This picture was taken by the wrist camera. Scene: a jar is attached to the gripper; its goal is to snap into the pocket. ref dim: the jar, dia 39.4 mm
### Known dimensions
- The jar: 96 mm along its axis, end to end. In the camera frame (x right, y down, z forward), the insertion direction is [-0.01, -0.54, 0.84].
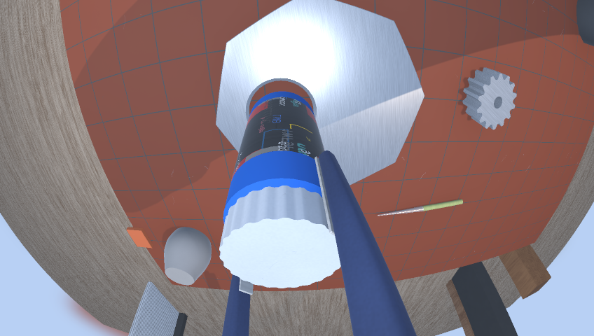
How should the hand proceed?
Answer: Swing the jar's back end 2.6° left and 2.5° closer to the camera, pivoting on its leading end. Shift the jar 1.3 mm left. Then guide it straight in.
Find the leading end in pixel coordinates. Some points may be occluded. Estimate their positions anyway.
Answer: (282, 121)
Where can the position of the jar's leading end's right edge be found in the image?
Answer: (310, 124)
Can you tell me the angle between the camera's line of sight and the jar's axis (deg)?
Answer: 24.4°
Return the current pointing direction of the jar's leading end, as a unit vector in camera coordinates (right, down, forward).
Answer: [-0.05, -0.58, 0.81]
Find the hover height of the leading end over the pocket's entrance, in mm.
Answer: 12.3 mm
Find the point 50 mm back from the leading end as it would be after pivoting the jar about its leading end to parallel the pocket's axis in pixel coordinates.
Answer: (277, 164)
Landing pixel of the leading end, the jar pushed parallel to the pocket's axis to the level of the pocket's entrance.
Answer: (282, 114)
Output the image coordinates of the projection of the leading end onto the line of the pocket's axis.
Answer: (280, 119)
